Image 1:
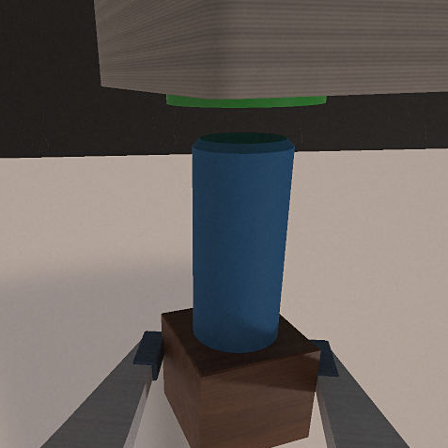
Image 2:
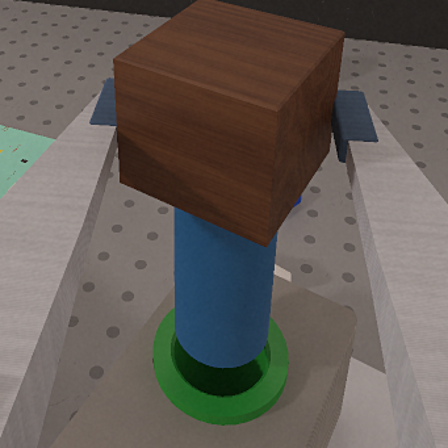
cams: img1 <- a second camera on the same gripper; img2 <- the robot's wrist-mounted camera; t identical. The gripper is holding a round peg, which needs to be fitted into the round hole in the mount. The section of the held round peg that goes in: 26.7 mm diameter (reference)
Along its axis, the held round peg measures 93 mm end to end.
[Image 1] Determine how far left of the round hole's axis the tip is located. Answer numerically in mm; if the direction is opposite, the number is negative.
0.0
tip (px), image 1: (243, 137)
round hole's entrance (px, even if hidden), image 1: (244, 102)
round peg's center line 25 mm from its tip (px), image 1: (239, 229)
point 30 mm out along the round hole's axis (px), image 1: (239, 217)
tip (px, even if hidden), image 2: (221, 329)
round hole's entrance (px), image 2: (220, 349)
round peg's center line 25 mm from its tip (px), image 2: (223, 266)
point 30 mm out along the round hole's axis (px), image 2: (223, 275)
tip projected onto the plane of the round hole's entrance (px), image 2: (220, 349)
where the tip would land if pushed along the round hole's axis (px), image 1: (244, 102)
